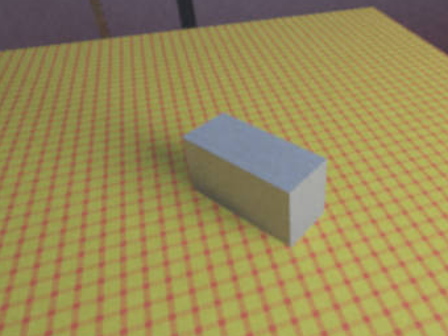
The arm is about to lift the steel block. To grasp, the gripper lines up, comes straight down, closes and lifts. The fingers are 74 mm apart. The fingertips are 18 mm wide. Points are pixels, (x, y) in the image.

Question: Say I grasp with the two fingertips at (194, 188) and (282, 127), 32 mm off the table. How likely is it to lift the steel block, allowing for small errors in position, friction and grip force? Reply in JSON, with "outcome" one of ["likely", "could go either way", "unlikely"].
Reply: {"outcome": "likely"}
